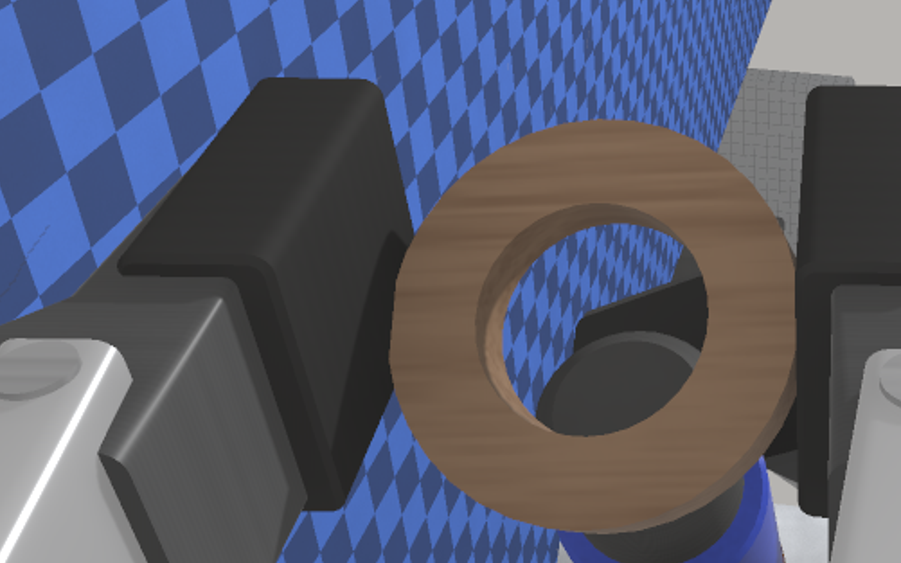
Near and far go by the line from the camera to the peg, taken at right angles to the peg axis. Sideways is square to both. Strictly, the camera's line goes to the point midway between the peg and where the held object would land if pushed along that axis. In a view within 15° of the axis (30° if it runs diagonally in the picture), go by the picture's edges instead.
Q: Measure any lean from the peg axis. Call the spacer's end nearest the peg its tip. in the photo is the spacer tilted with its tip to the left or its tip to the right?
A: right
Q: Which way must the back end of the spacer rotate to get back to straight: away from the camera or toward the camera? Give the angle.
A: Away from the camera, 13°
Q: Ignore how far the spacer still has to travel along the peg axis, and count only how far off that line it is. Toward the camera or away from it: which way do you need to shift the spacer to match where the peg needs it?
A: Toward
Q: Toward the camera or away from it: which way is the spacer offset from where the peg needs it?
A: Away
